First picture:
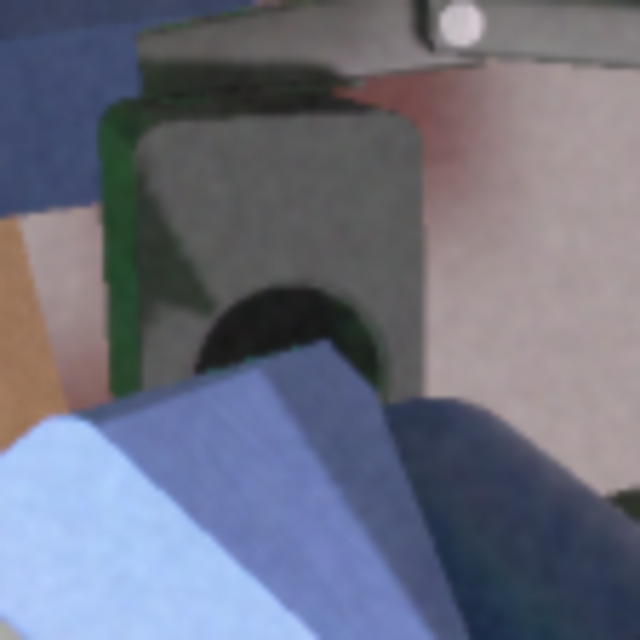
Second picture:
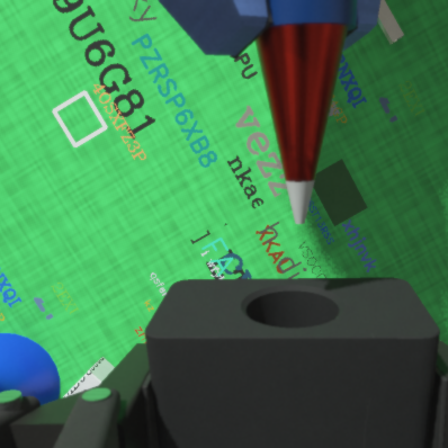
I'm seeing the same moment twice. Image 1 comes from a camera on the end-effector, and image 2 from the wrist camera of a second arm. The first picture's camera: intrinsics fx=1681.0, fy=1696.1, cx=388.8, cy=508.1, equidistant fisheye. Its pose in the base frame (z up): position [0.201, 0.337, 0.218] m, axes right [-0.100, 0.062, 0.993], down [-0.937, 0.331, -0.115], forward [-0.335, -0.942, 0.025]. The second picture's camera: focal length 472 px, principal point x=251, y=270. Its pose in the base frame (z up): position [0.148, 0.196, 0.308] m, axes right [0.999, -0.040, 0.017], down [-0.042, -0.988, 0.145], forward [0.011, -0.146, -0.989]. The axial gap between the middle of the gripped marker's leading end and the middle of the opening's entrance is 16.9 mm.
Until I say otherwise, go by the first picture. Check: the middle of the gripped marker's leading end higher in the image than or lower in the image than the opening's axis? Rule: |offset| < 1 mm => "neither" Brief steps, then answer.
Leading end at x=318, y=408, opening at x=289, y=381
Gap along the axis ≈ 16.9 mm
Pushed straight in, it lands at x=280, y=366
Its miss has a component of 15.9 px up in the image
Scale that way ≈ 9.84 px/mm
Offset = 15.9 / 9.84 = 1.6 mm
So: higher

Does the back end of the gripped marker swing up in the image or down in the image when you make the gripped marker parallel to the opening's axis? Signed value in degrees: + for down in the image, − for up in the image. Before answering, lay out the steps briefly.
Leading end at x=318, y=408
50 mm back along its center line: x=499, y=605
If it were straight, that would be at x=499, y=605
The difference has a component of 0.0 px down in the image
At about 14.98 px/mm, that's 0.0 / 14.98 = 0.0 mm
Its back end leans asin(0.0 / 50) = 0° that way
So: 0
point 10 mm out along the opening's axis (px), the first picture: x=311, y=405
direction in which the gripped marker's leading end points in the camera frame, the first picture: [-0.26, -0.30, 0.92]
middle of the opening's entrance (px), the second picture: x=292, y=304
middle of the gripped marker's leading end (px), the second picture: x=300, y=222
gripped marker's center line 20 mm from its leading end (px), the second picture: x=300, y=114
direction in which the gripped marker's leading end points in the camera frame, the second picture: [0.04, 0.94, 0.35]
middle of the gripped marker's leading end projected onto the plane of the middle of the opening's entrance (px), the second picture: x=299, y=302
